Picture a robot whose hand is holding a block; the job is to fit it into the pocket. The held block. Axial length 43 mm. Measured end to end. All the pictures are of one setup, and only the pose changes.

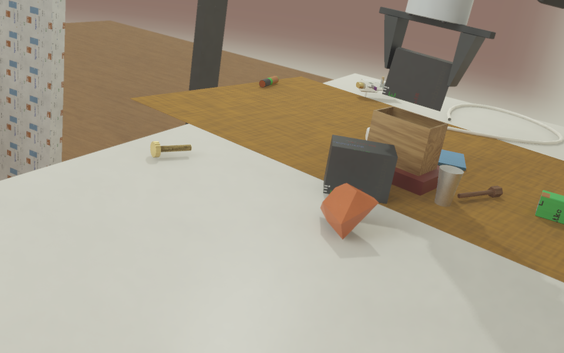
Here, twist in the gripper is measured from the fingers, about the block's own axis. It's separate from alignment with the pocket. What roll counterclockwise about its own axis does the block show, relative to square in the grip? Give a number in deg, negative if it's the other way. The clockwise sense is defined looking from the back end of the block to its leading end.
24

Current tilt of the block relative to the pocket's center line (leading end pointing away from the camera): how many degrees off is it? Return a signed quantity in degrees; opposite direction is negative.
-5

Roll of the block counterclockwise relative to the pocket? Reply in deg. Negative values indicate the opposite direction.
23

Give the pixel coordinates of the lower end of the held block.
(411, 100)

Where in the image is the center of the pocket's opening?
(410, 117)

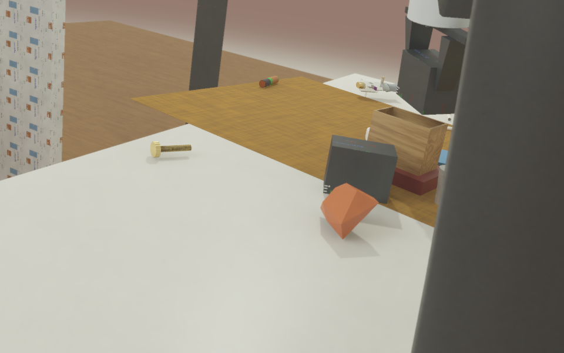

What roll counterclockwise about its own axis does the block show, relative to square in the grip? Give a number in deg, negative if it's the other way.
0

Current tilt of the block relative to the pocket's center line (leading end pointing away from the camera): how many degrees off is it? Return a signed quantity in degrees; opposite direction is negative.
7

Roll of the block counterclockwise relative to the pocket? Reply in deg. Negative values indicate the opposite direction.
-35

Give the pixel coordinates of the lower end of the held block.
(424, 103)

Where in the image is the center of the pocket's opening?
(410, 117)

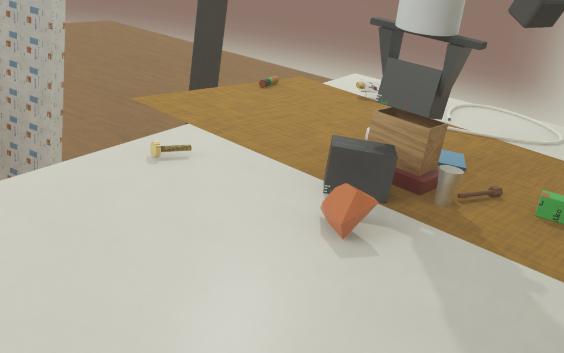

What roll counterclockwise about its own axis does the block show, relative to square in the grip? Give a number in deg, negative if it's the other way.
0

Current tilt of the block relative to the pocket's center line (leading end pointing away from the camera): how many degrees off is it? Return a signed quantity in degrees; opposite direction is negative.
-10

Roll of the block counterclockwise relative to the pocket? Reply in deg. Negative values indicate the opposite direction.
0

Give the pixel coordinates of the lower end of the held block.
(408, 110)

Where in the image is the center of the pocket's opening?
(410, 117)

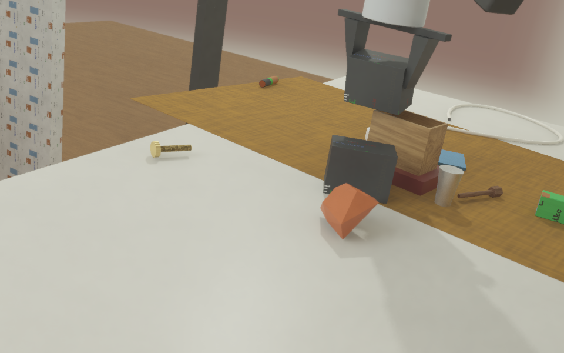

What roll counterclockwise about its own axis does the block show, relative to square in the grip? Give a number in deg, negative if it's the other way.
8

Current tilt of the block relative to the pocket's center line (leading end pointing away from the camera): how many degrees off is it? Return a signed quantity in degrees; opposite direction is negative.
8

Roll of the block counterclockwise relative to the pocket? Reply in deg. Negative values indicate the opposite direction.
8

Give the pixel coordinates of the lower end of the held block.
(377, 102)

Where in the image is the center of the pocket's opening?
(410, 117)
